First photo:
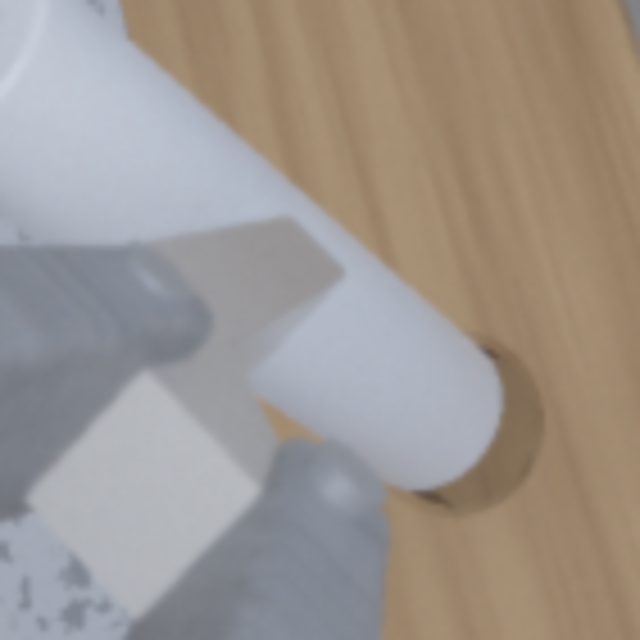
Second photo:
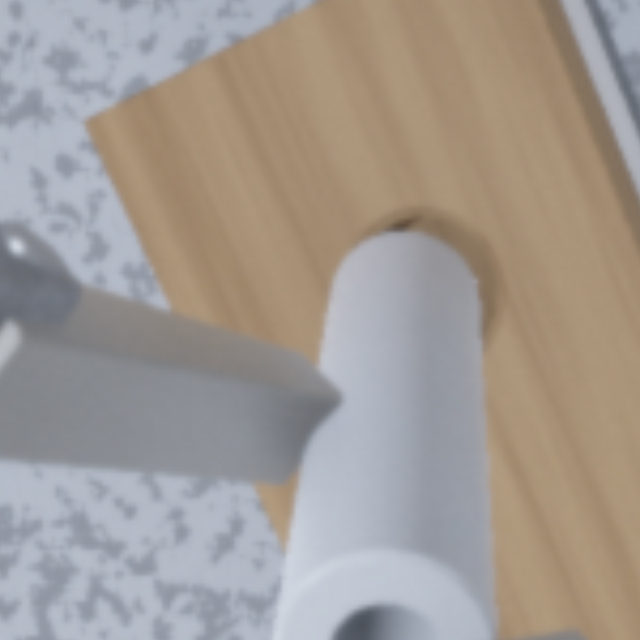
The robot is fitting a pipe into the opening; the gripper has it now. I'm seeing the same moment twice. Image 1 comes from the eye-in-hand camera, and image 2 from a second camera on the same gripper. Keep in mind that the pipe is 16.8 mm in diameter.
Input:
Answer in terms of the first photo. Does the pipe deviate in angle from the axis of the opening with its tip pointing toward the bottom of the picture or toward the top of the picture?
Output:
Down
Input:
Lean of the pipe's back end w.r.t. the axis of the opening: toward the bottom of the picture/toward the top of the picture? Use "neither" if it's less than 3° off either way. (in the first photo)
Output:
Up
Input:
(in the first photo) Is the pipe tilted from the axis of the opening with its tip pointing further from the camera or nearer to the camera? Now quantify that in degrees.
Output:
Nearer, 17°
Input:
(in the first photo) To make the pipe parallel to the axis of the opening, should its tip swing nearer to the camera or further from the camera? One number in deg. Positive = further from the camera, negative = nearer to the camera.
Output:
+17
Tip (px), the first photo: (427, 411)
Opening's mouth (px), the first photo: (451, 422)
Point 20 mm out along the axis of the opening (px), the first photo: (396, 402)
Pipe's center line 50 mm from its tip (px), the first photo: (141, 188)
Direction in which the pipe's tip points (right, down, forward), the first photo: [0.53, 0.46, 0.71]
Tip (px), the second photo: (405, 303)
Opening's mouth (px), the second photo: (423, 293)
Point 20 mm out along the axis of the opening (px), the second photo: (373, 312)
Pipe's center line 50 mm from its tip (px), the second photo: (394, 507)
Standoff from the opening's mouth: 8.7 mm
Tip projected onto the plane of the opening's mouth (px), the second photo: (425, 295)
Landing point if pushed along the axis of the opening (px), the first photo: (450, 419)
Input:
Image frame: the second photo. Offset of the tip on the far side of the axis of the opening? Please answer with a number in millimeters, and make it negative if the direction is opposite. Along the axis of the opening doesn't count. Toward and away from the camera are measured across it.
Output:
-0.1
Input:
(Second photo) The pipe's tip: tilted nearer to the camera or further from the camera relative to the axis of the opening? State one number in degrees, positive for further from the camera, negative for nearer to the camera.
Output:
+9
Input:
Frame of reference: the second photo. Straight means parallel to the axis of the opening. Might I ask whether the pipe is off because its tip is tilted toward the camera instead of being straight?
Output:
No
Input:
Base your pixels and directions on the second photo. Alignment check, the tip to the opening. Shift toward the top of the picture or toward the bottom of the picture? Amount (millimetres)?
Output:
Up, 0.3 mm
